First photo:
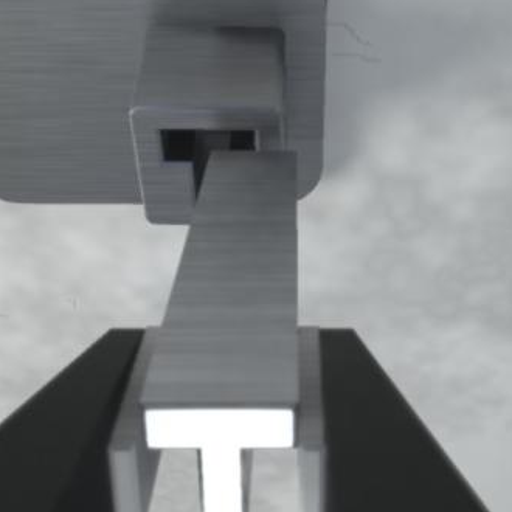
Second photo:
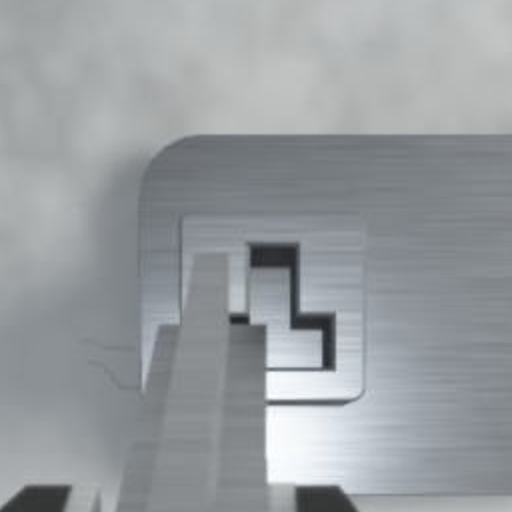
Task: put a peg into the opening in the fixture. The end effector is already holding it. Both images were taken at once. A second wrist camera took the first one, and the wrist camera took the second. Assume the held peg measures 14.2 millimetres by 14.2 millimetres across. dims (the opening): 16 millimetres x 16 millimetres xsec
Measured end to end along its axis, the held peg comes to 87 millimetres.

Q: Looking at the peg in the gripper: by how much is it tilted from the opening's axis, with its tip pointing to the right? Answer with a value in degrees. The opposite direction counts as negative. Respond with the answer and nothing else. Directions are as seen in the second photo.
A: 1

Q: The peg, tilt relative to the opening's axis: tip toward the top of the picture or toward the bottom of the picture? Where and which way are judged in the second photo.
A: up

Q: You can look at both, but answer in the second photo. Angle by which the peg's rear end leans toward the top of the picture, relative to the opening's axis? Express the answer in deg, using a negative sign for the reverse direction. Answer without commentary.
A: -23
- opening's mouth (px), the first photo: (210, 170)
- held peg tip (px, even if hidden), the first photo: (254, 191)
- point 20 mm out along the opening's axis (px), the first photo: (201, 250)
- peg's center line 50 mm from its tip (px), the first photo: (240, 309)
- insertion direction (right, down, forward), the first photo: [0.01, -0.78, 0.62]
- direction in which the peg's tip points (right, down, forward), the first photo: [0.00, -0.48, 0.88]
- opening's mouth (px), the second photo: (272, 307)
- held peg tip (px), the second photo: (212, 306)
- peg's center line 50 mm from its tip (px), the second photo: (194, 458)
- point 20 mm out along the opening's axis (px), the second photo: (276, 289)
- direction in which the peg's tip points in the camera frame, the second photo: [0.00, -0.48, 0.88]
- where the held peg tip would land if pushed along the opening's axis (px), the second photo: (213, 311)
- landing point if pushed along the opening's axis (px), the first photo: (256, 168)
